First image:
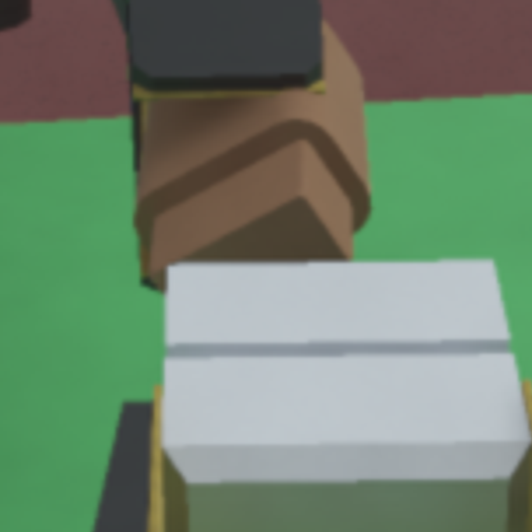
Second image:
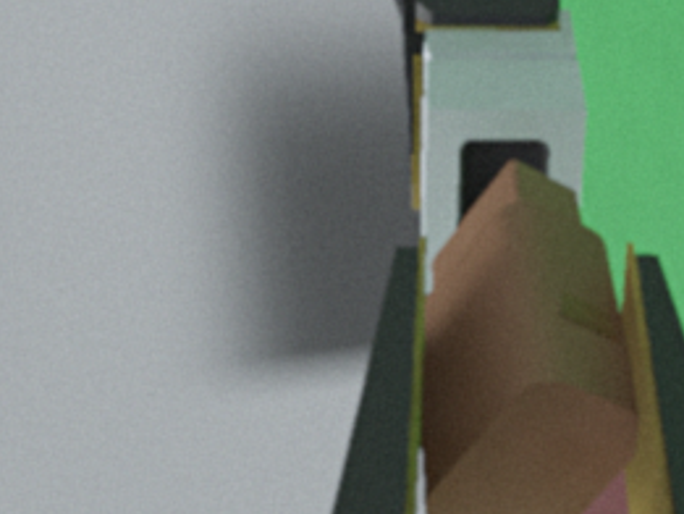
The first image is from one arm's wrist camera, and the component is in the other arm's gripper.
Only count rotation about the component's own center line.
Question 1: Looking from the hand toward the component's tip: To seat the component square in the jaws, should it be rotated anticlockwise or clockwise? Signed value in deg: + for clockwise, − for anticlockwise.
-32
